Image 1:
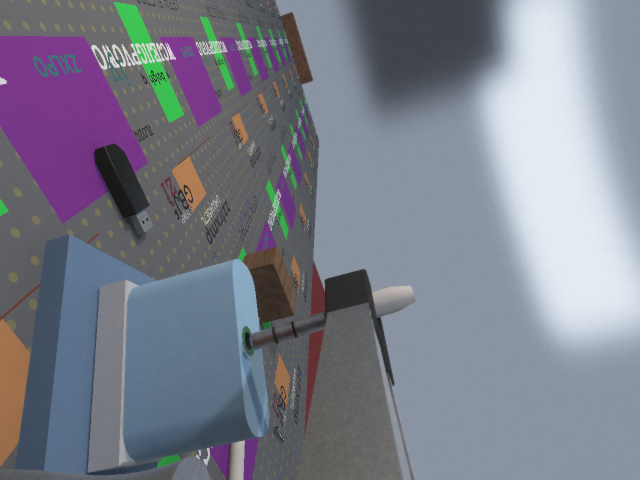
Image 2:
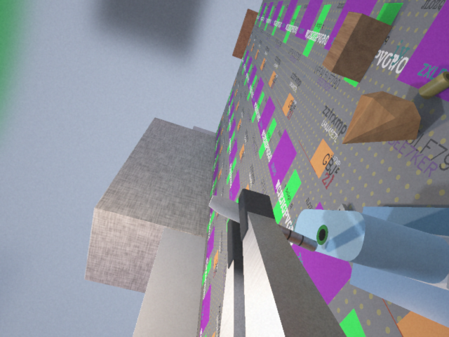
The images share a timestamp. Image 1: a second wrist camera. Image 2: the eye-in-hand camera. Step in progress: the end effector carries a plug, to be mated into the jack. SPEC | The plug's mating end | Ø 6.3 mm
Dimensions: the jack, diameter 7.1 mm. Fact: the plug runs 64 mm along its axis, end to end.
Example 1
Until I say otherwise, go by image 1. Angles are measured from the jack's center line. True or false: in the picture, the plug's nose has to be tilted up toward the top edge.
True
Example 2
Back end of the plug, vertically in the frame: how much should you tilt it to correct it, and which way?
3°, down
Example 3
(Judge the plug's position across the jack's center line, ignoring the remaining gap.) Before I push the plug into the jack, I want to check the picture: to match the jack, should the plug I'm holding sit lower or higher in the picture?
higher
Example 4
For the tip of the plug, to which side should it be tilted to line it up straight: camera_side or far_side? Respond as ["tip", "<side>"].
["tip", "far_side"]
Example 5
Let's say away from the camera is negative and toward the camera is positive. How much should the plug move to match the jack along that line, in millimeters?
-8.1 mm
